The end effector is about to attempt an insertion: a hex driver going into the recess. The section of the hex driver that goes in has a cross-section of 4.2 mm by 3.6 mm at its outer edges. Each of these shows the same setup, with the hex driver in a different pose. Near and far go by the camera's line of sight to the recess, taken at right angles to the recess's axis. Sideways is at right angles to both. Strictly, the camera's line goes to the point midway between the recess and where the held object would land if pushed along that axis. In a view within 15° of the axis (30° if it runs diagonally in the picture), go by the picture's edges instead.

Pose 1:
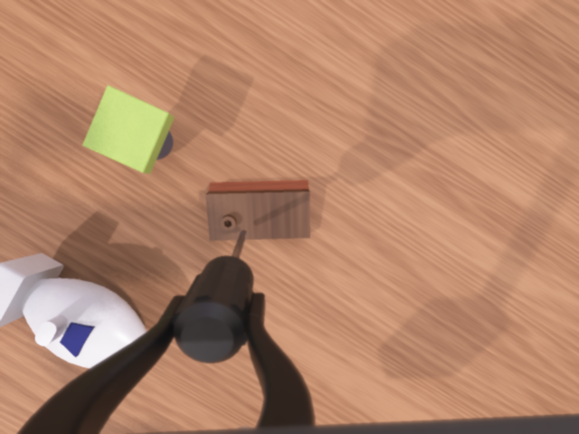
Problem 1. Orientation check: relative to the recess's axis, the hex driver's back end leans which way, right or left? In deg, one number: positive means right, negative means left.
0.0
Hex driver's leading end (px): (243, 232)
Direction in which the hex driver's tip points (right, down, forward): [-0.03, -0.27, 0.96]

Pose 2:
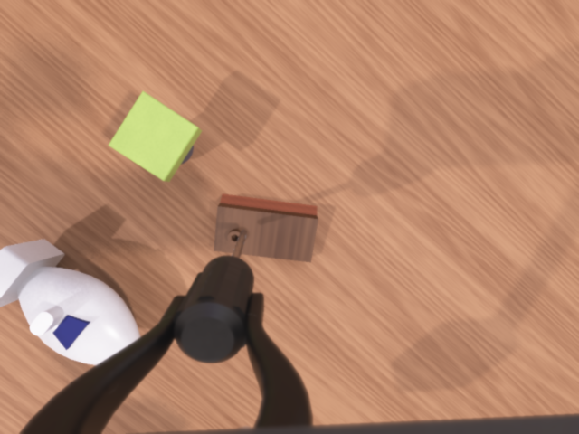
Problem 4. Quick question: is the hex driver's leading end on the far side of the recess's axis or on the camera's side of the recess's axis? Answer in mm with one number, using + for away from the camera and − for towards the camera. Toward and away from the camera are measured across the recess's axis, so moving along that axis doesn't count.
-7.7
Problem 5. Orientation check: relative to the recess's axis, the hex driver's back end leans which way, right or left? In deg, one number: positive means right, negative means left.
0.0
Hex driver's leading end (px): (244, 232)
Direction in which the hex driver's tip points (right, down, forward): [-0.03, -0.27, 0.96]
